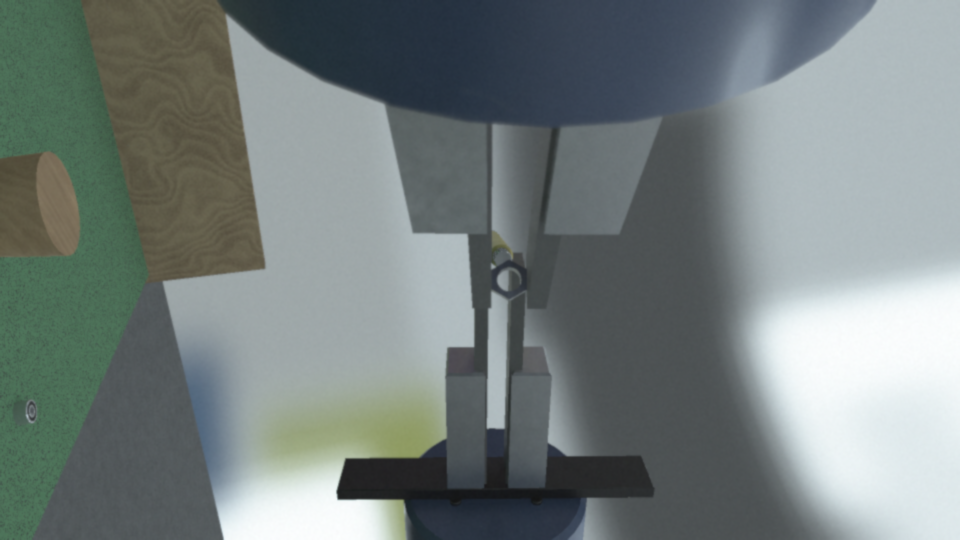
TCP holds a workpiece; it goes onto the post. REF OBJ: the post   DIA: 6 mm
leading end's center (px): (508, 281)
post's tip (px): (503, 259)
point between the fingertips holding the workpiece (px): (508, 283)
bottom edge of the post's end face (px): (503, 268)
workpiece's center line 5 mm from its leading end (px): (509, 279)
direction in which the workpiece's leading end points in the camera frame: [0.01, 0.14, 0.99]
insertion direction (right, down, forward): [-0.02, -0.13, 0.99]
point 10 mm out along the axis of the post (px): (505, 263)
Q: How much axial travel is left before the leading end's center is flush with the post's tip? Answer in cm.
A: Can't tell exactly when looking along the axis: about 1.80 to 3.80 cm. A side view would settle it.
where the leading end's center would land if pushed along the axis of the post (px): (503, 270)
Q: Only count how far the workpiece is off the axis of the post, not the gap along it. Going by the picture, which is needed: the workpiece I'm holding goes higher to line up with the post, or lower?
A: higher
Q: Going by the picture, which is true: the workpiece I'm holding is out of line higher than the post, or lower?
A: lower
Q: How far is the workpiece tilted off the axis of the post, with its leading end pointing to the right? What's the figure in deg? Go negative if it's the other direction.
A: 2
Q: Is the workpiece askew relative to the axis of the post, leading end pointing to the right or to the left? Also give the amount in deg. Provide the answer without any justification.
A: 2° right
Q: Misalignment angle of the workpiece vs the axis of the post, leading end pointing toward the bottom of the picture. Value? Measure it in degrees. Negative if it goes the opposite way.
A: 15
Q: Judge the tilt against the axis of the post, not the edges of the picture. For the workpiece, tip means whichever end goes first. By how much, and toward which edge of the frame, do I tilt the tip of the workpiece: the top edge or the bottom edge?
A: 15° toward the top edge
